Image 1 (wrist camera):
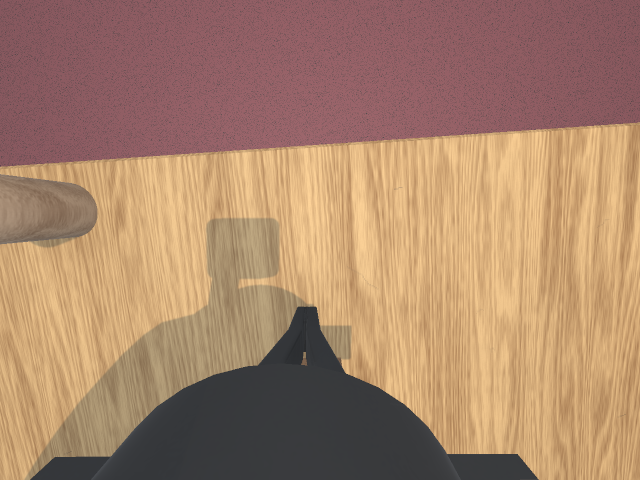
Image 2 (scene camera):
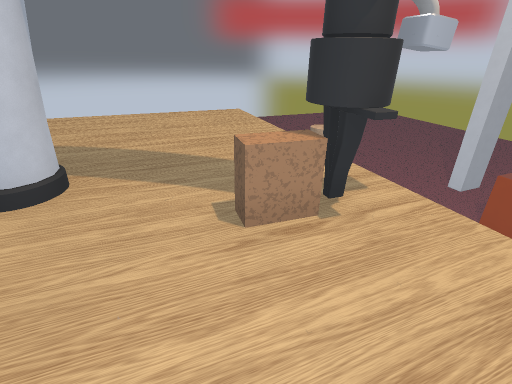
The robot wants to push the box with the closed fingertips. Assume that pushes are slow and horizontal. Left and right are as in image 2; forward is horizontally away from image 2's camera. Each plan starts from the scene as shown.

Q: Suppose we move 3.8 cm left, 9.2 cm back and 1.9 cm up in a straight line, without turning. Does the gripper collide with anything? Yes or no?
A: Yes

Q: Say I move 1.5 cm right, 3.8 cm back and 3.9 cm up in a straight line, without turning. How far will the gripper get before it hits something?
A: All the way

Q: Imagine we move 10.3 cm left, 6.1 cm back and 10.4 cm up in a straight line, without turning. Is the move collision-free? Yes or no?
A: No
